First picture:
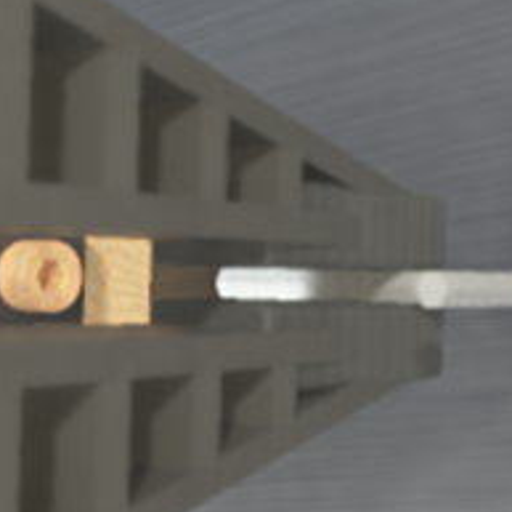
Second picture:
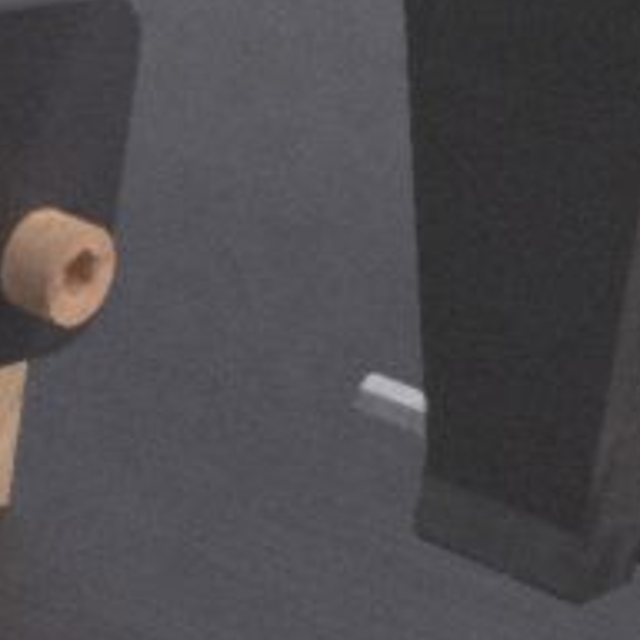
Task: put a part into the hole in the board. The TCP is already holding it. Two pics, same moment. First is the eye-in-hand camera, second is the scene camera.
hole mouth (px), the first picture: [53, 276]
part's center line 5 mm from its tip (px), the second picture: [417, 412]
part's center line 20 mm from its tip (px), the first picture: [360, 285]
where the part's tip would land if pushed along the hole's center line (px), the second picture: [80, 277]
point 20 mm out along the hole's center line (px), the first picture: [160, 280]
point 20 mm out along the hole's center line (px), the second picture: [261, 348]
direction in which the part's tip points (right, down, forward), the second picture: [-0.72, -0.31, 0.62]
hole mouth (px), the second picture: [80, 276]
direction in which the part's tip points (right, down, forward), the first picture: [-0.84, -0.01, 0.55]
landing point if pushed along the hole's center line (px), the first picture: [53, 276]
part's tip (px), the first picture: [226, 282]
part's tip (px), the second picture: [366, 392]

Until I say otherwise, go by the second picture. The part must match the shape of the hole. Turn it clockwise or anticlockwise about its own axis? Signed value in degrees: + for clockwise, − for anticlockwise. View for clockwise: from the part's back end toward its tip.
0.0

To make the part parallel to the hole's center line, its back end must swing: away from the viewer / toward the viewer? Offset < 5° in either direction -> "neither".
neither
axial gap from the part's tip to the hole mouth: 30.9 mm
